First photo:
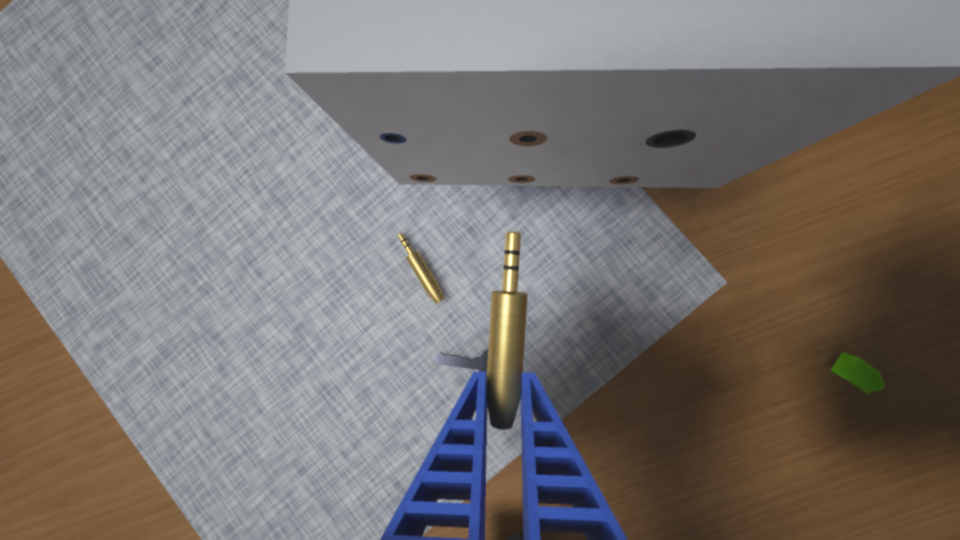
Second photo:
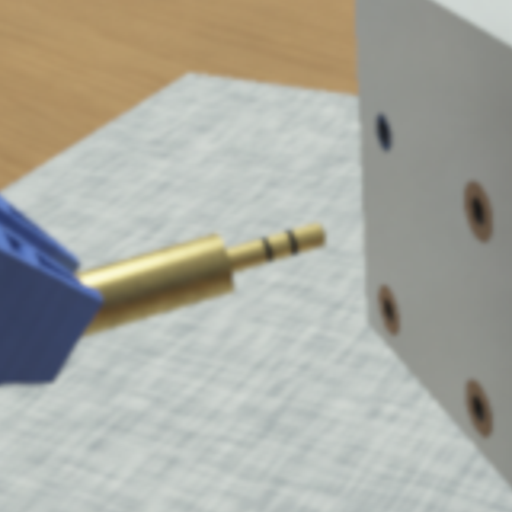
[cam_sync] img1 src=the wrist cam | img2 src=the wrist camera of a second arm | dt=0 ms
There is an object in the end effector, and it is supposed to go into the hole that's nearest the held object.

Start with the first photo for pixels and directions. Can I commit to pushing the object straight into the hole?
Not yet. Swing the object's back end 2 deg to the right and 6 deg nearer to the camera, pivoting on its tip. Shift the object 0.0028 m to the right. Then slide it straight in.

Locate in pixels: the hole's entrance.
(528, 138)

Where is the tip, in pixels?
(513, 231)

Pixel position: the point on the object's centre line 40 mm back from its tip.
(502, 402)

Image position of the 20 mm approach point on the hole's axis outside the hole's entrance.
(525, 224)

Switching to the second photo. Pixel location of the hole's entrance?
(478, 211)

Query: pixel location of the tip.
(323, 233)

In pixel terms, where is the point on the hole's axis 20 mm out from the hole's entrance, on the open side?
(343, 240)

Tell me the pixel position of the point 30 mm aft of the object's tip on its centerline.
(107, 297)

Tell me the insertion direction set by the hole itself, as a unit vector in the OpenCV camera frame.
[0.93, -0.18, 0.31]

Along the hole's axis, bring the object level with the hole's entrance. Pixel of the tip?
(469, 202)

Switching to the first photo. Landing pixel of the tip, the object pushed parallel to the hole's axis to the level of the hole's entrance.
(516, 138)

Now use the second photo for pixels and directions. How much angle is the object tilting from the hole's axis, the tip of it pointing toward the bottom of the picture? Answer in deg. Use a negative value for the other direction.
-4

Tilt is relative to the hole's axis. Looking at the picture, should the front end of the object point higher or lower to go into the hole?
lower
